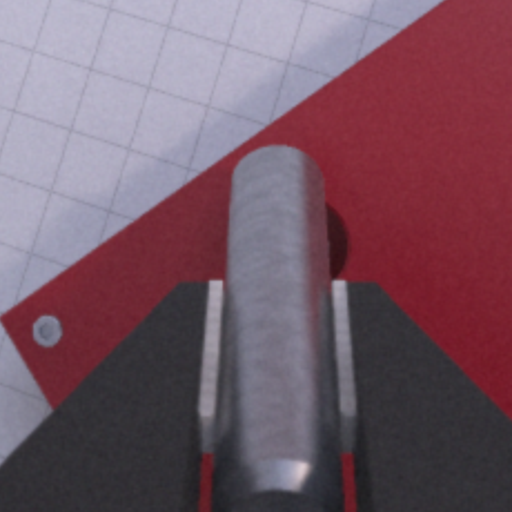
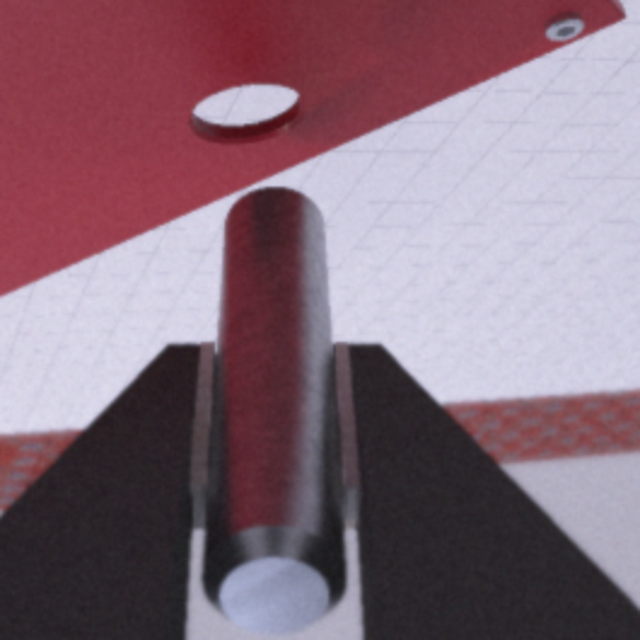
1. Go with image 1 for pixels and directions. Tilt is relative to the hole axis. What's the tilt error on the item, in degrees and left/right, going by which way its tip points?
7° left
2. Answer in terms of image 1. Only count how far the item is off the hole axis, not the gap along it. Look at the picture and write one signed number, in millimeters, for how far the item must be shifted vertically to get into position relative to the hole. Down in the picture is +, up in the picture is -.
+9.3 mm
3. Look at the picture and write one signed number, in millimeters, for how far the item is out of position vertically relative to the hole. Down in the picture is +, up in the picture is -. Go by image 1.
-9.3 mm
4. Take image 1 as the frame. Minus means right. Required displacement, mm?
-1.7 mm
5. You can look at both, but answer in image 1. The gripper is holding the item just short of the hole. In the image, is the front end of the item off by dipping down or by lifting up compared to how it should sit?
up
